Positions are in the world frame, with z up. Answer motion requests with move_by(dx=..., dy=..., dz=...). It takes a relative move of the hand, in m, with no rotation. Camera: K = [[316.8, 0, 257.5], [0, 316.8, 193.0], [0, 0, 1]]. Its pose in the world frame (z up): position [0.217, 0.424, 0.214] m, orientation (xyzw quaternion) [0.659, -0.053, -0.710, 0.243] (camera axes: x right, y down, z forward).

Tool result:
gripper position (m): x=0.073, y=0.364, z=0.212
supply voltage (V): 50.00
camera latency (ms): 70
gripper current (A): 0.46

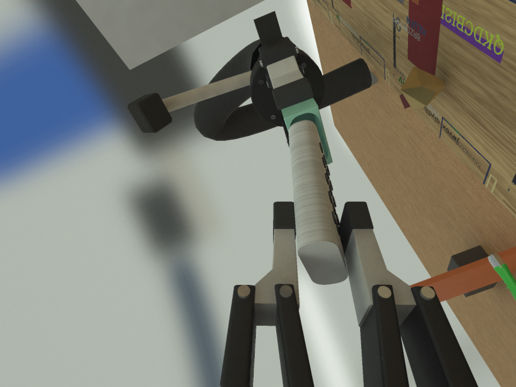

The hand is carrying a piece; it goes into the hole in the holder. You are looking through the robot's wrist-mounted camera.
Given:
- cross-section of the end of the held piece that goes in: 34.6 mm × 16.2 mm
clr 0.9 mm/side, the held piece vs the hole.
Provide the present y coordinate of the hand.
0.364
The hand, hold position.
move_by(dx=0.000, dy=0.000, dz=0.000)
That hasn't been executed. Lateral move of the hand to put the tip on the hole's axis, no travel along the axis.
move_by(dx=0.000, dy=-0.002, dz=-0.002)
